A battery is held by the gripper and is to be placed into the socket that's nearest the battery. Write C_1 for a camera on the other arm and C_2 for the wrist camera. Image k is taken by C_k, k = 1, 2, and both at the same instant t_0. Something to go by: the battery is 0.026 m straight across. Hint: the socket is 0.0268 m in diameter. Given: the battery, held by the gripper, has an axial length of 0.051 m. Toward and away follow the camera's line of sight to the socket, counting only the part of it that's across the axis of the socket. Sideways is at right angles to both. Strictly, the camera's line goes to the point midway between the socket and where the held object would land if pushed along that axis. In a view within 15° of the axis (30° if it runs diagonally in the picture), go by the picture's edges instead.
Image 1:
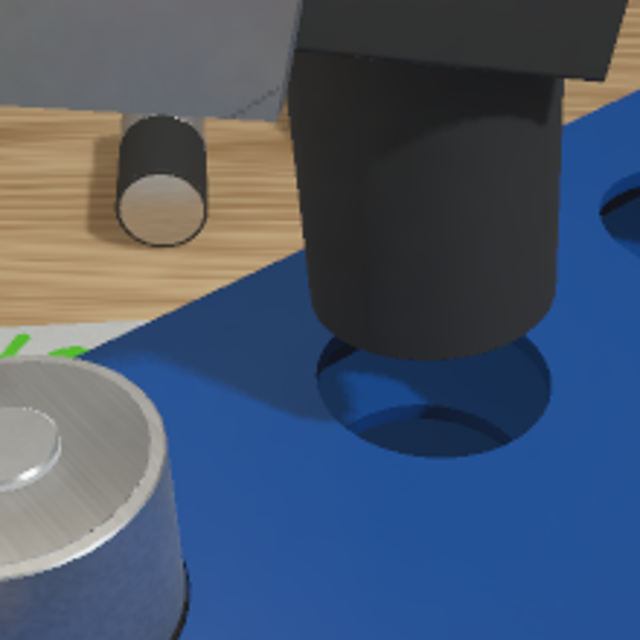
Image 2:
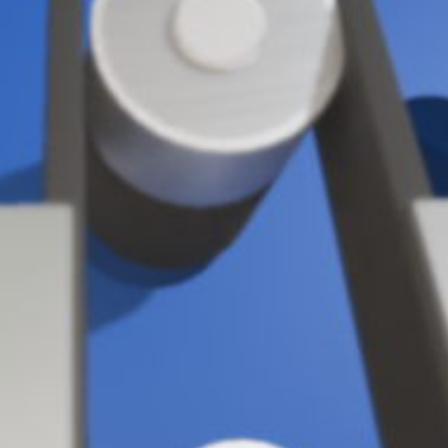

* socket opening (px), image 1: (433, 374)
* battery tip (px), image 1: (432, 288)
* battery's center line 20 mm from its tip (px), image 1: (425, 115)
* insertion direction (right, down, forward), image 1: [-0.02, 0.75, 0.66]
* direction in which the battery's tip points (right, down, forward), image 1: [0.06, 0.78, 0.62]
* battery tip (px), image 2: (164, 179)
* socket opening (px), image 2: (147, 200)
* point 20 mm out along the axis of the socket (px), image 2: (173, 152)
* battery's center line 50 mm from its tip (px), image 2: (218, 28)
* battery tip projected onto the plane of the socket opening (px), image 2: (148, 208)
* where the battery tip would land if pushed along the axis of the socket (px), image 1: (426, 379)

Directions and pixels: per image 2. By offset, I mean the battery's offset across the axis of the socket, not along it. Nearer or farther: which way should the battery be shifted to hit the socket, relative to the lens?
Farther

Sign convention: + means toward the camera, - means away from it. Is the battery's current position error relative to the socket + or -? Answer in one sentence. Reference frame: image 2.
The error is +.

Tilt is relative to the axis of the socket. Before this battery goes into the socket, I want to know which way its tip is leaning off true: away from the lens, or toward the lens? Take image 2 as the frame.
Away from the lens

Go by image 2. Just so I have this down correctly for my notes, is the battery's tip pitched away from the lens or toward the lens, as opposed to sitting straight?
Away

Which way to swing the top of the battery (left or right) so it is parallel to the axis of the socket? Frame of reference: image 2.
right

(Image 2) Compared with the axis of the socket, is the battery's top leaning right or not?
no

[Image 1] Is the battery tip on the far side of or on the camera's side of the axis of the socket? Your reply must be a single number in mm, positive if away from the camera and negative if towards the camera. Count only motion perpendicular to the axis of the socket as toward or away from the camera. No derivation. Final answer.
-1

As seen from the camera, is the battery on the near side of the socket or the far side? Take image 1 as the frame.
near
